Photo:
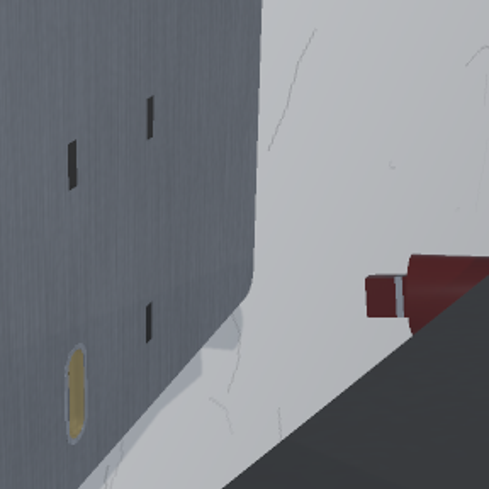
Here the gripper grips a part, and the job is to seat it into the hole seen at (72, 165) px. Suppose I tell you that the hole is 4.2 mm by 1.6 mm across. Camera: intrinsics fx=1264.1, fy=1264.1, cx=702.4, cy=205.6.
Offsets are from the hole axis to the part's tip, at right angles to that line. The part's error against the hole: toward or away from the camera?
Away
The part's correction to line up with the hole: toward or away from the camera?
Toward
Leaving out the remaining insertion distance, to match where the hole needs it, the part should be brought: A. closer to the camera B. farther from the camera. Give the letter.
A
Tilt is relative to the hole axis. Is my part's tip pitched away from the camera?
Yes.
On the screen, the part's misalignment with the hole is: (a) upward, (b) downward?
(b) downward
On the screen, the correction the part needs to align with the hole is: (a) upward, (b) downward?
(a) upward
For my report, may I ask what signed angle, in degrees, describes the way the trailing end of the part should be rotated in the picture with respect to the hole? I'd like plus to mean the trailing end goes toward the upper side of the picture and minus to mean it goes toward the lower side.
-8.3°
